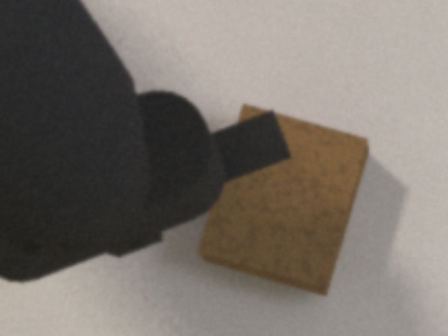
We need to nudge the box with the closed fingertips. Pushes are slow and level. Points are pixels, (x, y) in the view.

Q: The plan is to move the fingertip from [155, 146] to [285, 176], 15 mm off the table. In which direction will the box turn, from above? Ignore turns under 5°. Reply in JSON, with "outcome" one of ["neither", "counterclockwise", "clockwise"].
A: {"outcome": "clockwise"}
